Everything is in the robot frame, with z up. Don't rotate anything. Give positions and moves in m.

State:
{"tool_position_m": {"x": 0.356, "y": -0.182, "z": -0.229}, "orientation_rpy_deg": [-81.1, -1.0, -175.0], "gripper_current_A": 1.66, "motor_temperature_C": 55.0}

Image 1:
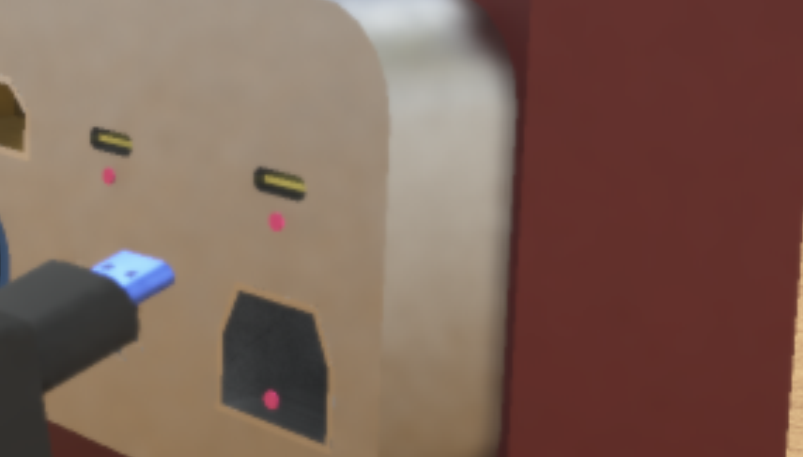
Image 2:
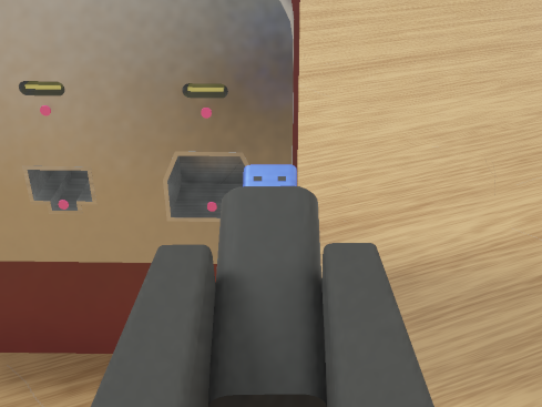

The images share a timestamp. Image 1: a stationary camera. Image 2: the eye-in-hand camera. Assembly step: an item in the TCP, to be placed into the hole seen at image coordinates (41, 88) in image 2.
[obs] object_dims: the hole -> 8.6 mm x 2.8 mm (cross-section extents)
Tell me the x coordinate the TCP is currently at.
0.356 m
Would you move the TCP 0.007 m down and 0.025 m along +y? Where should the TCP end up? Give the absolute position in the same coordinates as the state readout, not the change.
{"x": 0.356, "y": -0.157, "z": -0.236}
